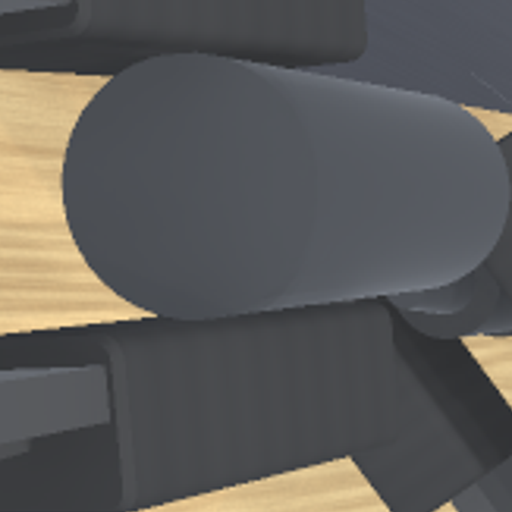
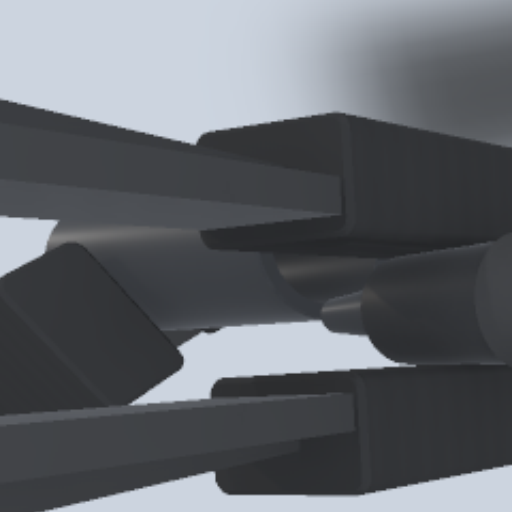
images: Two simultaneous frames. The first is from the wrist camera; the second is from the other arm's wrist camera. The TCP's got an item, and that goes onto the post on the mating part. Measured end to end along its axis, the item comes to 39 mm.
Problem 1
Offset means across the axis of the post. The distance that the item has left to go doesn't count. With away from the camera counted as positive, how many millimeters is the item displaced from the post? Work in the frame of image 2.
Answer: 5.9 mm
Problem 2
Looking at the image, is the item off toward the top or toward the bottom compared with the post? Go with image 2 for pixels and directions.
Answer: It's off toward the top of the image.
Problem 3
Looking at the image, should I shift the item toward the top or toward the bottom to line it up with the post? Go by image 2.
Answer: Shift it toward the bottom of the image.
